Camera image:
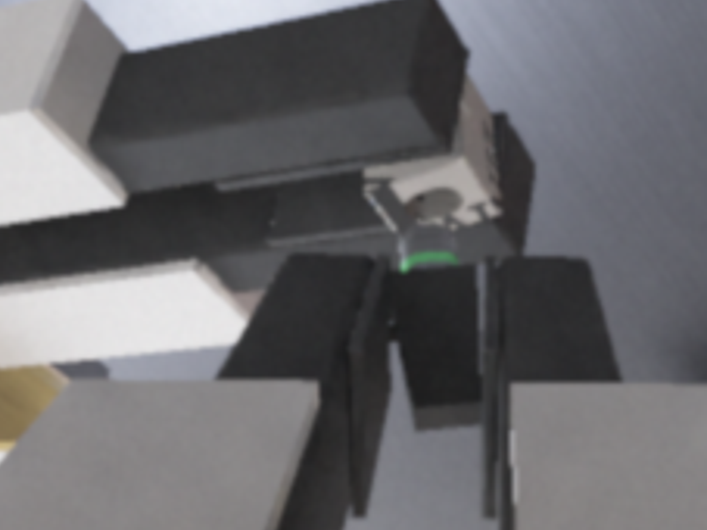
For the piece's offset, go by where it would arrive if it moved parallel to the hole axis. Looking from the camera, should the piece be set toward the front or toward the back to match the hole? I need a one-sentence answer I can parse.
It should be set toward the back.

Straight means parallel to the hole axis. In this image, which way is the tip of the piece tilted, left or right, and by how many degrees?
Left, 3 degrees

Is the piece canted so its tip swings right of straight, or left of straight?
Left

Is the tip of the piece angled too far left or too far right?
Too far left

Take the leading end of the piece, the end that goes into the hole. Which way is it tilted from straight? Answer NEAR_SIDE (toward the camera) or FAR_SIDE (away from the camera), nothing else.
FAR_SIDE

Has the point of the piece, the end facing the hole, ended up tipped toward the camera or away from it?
Away from it

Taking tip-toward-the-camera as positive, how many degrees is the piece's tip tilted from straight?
-2 degrees

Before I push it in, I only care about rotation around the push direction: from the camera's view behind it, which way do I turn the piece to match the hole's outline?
Counterclockwise

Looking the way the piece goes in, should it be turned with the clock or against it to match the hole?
Against it

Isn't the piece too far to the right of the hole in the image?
No
